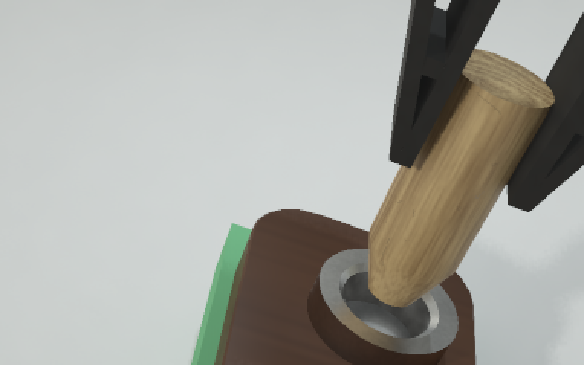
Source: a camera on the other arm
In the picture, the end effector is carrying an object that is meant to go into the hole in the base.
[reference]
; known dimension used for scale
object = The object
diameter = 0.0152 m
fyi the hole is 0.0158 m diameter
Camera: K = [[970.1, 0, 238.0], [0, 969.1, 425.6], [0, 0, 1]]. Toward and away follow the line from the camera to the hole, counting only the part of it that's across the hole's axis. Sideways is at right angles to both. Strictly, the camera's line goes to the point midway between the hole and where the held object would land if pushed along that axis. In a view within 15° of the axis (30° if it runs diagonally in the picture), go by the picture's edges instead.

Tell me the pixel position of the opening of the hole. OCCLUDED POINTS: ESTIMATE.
(389, 299)

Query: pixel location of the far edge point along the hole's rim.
(402, 275)

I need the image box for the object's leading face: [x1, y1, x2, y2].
[368, 275, 412, 307]

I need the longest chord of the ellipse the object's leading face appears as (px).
48 px

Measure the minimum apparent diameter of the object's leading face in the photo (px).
26 px

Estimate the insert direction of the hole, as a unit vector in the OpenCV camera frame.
[-0.29, 0.62, 0.72]

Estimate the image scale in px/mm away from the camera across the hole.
3.6

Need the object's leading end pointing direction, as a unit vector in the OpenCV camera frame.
[-0.30, 0.67, 0.68]

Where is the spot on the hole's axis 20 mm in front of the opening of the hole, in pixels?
(442, 204)

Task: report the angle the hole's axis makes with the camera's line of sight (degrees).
54 degrees

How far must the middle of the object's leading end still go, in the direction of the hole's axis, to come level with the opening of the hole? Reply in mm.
2.0 mm

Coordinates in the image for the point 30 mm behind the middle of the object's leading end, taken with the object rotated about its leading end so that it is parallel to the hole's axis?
(475, 138)

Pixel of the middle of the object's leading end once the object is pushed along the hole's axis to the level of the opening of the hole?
(385, 300)

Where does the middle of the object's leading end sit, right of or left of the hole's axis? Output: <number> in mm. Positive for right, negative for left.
-0.5

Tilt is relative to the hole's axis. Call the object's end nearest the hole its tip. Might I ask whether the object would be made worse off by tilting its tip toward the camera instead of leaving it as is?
Yes

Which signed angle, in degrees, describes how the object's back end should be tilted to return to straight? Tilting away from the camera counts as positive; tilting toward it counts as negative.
-3°

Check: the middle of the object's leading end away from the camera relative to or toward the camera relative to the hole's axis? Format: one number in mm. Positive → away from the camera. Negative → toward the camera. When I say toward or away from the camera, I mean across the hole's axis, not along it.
-0.7

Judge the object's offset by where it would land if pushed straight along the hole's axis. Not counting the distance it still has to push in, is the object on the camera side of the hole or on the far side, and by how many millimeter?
On the camera side, 0.7 mm.

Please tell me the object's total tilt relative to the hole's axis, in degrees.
4 degrees
